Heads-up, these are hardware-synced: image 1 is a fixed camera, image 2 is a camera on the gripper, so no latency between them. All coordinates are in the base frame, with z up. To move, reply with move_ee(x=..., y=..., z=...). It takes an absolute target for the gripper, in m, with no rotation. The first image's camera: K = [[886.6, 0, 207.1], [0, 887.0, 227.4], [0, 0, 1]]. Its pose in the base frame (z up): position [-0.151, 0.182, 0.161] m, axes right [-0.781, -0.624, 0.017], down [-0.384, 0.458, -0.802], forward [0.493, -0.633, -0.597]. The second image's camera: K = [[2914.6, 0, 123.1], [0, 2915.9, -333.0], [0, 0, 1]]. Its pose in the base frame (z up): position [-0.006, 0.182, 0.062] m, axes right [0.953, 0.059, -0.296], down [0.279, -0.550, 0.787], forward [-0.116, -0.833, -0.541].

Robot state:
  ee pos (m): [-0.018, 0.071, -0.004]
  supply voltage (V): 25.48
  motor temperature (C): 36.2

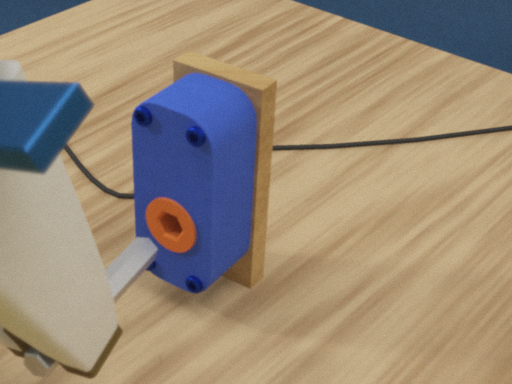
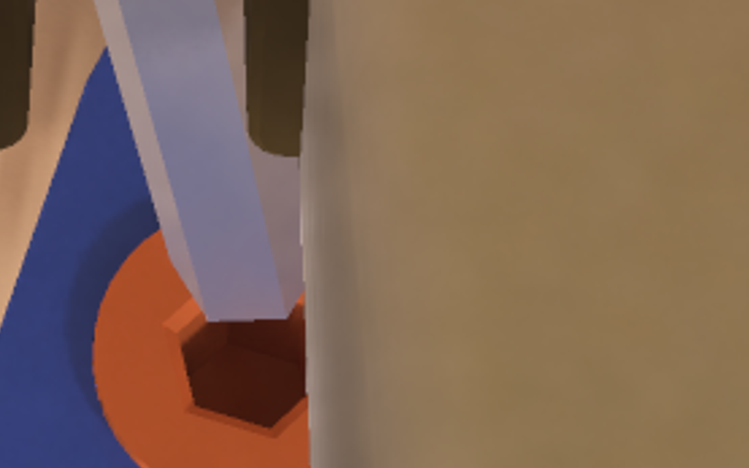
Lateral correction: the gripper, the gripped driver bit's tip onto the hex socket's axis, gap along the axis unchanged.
move_ee(x=-0.017, y=0.071, z=-0.004)
